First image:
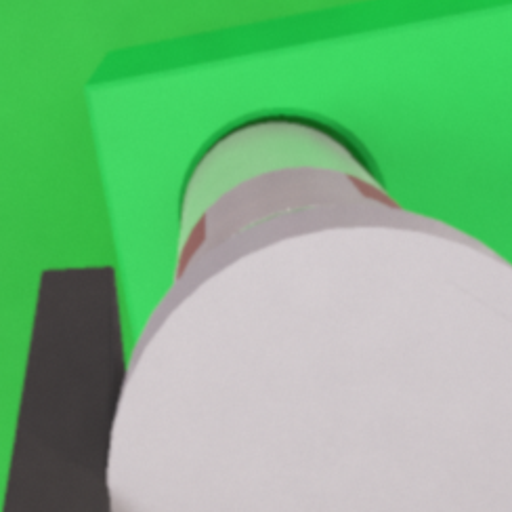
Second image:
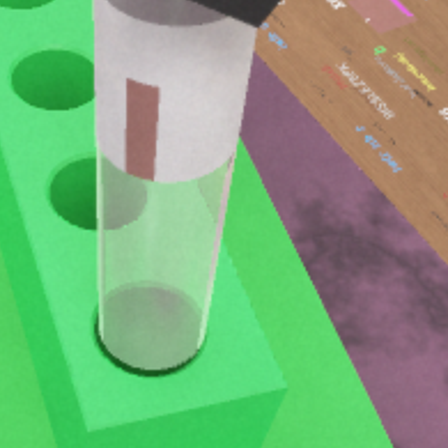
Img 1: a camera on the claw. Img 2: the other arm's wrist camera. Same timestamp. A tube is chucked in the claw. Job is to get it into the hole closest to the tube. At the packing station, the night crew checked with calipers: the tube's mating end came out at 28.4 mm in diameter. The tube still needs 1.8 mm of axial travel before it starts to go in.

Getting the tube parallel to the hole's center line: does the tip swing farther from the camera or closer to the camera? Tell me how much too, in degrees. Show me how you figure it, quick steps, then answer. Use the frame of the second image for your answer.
If it were straight, the tube would be seen about 35° from end-on
It's seen about 34° from end-on
Its back end leans 35 - 34 = 1° closer to the camera, so its tip points farther from the camera
Answer: 1 deg closer
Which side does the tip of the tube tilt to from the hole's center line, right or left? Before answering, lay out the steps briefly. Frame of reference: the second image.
Tip at (152, 326)
50 mm back along its center line: (161, 197)
If it were straight, that would be at (175, 196)
The difference has a component of 13.3 px left
At about 4.6 px/mm, that's 13.3 / 4.6 = 2.9 mm
Its back end leans asin(2.9 / 50) = 3° that way, so its tip points right
Answer: Right
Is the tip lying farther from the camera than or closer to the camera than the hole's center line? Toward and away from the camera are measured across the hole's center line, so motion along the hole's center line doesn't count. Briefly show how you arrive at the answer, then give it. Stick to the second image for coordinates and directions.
Tip at (152, 326), hole at (149, 327)
Gap along the axis ≈ 1.8 mm
Pushed straight in, it lands at (151, 330)
Its miss has a component of 2.1 px closer to the camera
Scale that way ≈ 3.07 px/mm
Offset = 2.1 / 3.07 = 0.7 mm
Answer: Closer
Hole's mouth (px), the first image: (282, 211)
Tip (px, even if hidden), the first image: (277, 217)
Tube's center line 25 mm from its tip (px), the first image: (285, 240)
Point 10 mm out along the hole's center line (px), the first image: (286, 224)
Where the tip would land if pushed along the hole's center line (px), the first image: (277, 214)
